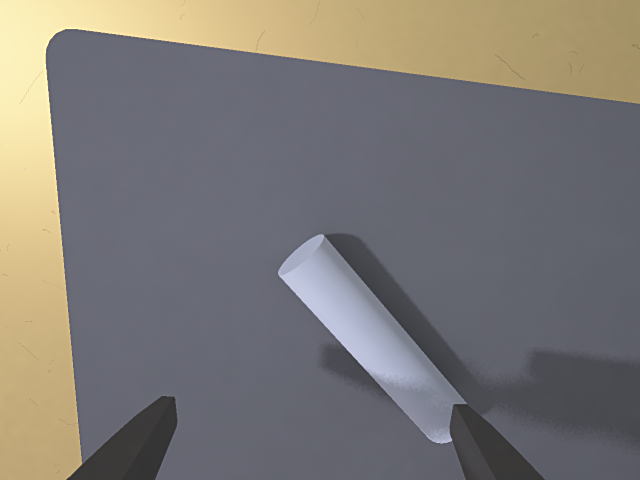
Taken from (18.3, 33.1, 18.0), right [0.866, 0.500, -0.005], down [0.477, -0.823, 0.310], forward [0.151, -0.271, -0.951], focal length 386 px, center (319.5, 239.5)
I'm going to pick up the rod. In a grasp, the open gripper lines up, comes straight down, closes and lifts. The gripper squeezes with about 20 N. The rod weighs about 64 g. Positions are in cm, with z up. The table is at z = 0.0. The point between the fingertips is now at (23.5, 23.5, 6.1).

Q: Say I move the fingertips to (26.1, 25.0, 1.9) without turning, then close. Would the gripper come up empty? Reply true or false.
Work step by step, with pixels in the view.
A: Open fingertips: (270, 347) and (487, 352)
Their height above the table: 1.9 cm
Way in: clear.
The fingers overlap it by 0.9 cm from their tips.
They meet a corner or a slope.
That's too steep for friction to hold.
Answer: true

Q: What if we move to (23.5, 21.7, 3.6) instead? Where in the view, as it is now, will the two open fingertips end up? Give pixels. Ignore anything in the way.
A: (179, 398) and (410, 404)

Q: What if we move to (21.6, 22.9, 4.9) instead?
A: (138, 380) and (395, 387)

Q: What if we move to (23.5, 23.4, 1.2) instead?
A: (209, 340) and (418, 346)
